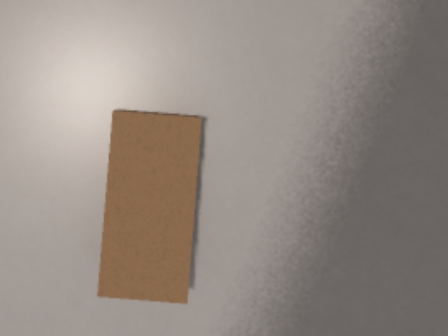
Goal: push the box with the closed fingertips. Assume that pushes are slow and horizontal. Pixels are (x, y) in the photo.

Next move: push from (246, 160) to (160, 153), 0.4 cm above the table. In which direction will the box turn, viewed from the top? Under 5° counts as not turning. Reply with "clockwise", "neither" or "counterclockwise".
counterclockwise
